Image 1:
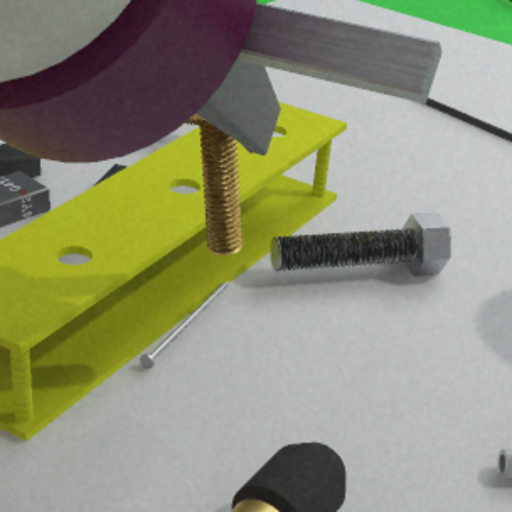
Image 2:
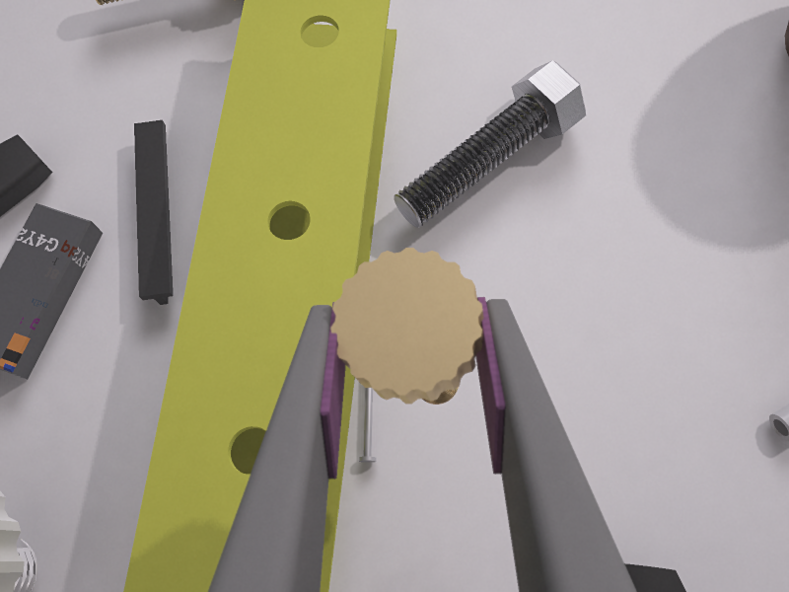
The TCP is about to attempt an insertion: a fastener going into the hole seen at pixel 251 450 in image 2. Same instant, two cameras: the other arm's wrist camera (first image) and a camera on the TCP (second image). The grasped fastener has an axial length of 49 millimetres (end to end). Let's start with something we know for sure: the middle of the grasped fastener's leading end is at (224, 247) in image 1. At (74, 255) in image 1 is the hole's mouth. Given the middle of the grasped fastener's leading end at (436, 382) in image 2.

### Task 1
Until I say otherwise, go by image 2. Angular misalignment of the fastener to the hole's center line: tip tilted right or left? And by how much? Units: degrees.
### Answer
right, 7°
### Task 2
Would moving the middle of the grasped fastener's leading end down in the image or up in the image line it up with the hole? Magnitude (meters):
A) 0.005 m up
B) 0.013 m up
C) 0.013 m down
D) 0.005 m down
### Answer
C
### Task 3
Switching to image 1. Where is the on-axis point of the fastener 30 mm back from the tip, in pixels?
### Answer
(218, 145)
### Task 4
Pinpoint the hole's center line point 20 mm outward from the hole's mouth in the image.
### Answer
(72, 191)
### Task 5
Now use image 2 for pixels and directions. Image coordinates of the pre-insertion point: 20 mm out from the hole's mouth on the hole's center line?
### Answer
(230, 436)
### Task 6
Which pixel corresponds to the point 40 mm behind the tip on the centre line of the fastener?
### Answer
(413, 333)
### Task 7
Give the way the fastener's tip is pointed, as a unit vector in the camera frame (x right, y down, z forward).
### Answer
[0.15, 0.31, 0.94]
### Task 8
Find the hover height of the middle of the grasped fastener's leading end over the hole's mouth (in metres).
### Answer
0.009 m
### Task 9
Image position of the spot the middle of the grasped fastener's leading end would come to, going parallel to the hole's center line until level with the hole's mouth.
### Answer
(435, 391)
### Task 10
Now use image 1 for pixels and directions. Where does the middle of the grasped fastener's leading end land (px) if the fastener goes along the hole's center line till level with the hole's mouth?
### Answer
(222, 276)
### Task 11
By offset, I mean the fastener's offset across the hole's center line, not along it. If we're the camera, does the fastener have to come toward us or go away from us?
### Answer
away from us
